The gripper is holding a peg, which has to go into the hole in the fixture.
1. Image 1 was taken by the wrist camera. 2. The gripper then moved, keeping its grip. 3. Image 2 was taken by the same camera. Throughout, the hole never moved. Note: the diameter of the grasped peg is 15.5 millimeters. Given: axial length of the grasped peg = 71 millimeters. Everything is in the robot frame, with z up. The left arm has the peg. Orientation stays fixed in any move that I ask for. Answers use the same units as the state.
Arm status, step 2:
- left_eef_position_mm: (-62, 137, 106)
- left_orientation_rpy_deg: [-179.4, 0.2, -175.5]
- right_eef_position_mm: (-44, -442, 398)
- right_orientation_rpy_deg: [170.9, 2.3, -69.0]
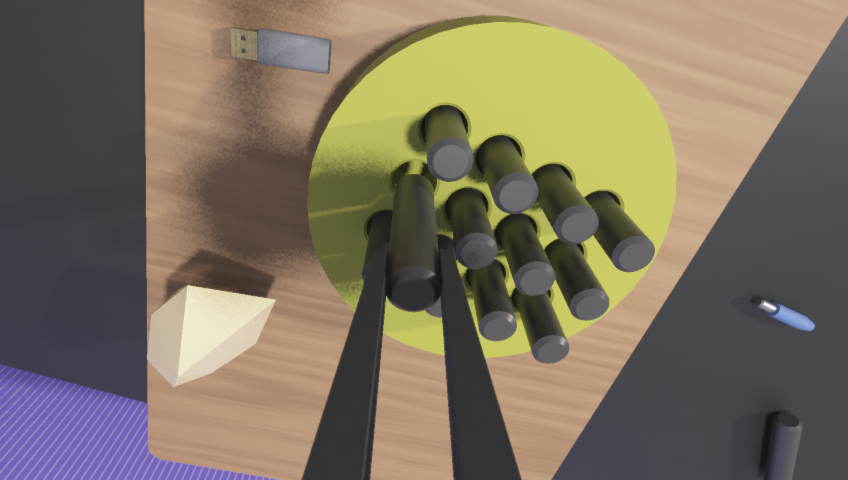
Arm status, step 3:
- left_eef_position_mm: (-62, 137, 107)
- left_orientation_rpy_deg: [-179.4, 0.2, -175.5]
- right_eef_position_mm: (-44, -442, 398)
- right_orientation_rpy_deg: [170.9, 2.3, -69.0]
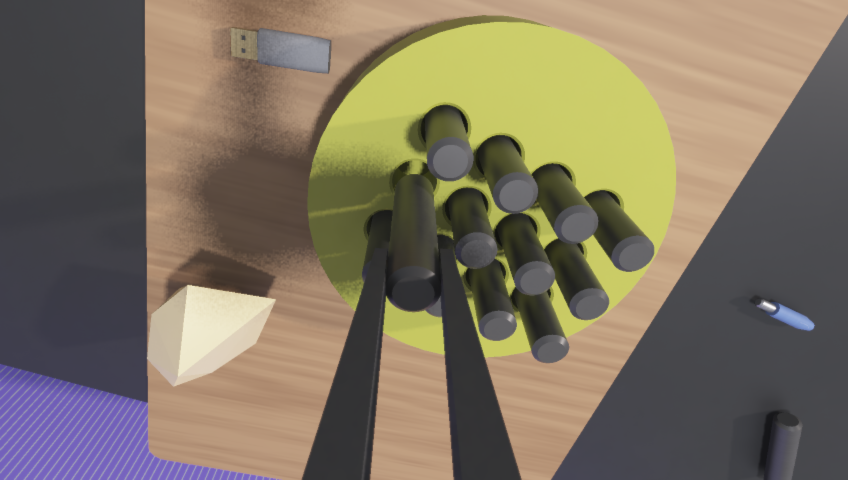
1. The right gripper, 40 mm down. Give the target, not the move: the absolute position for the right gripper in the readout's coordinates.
(-44, -442, 358)
